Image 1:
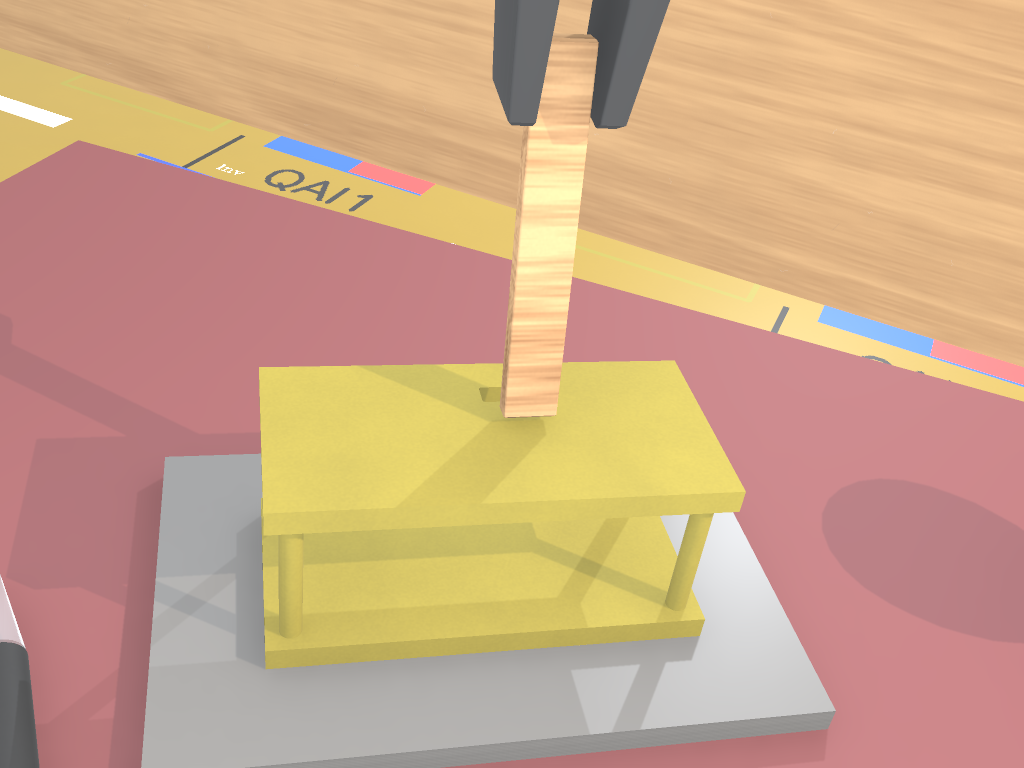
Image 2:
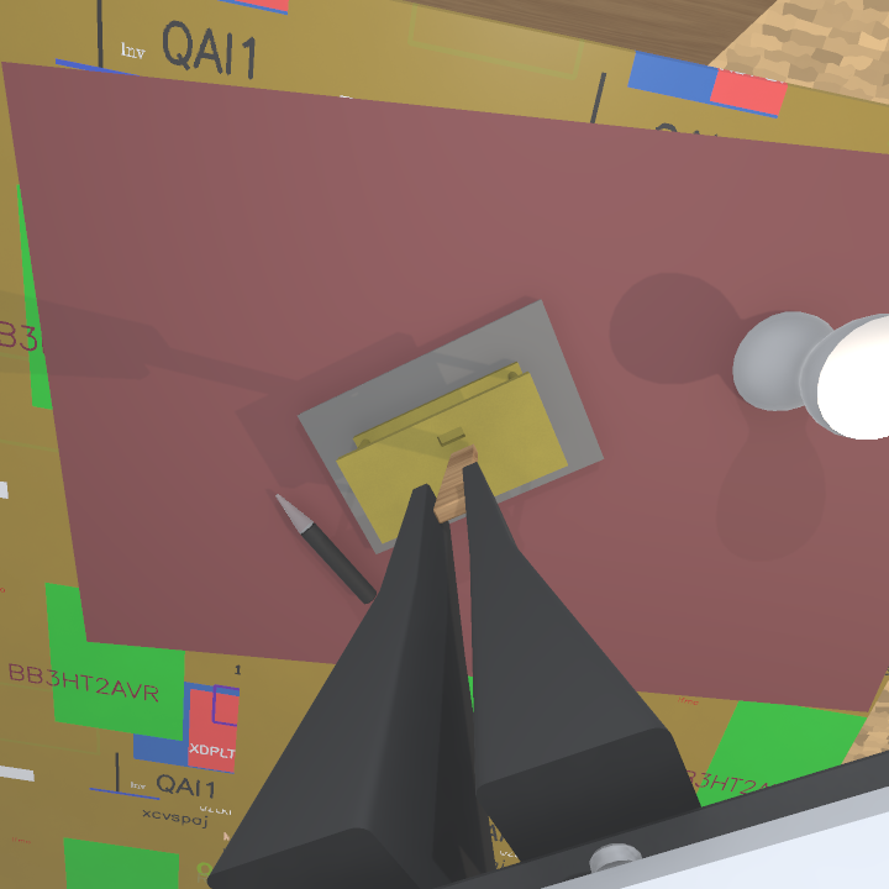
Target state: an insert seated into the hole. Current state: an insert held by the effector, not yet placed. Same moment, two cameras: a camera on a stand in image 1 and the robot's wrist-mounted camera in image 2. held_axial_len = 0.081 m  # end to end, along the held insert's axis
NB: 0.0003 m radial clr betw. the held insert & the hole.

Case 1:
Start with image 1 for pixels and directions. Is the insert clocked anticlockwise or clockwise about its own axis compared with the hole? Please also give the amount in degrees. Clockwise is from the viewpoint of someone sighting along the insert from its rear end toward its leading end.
0°

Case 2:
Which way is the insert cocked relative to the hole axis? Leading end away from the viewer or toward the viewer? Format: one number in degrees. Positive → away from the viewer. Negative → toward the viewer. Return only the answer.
-6

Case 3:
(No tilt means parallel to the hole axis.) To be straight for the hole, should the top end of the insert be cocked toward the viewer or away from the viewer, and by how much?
Toward the viewer, 6°

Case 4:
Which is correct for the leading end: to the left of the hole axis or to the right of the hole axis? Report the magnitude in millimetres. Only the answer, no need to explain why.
right, 5.1 mm

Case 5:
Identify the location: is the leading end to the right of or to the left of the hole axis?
right

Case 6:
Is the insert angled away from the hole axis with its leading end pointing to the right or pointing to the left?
right

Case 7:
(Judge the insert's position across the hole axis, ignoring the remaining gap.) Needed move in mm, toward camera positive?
-8.4 mm

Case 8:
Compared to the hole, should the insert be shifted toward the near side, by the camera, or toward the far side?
Toward the far side, 8.4 mm.

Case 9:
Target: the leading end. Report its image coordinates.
(527, 412)

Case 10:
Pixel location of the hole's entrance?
(507, 394)

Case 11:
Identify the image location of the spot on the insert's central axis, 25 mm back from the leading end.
(537, 310)

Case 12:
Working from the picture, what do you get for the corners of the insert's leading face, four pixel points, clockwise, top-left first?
(501, 409), (549, 407), (553, 416), (505, 418)

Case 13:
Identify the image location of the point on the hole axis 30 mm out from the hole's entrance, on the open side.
(523, 280)

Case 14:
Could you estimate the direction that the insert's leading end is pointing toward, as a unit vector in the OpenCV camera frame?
[-0.08, 0.87, 0.49]

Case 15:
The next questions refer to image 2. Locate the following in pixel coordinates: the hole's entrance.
(451, 436)

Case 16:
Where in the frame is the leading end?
(464, 453)

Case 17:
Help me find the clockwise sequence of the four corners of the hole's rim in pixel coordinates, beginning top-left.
(436, 436), (460, 426), (465, 436), (441, 447)

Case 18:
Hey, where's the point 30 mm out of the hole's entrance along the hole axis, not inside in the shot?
(451, 456)

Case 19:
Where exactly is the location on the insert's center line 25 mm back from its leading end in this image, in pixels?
(462, 465)

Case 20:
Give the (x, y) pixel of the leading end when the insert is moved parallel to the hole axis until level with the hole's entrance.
(464, 452)

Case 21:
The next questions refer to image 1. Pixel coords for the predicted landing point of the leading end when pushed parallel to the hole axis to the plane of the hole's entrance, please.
(526, 419)

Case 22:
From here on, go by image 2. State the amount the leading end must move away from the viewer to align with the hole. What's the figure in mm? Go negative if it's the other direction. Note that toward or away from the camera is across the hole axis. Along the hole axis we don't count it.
-7.8
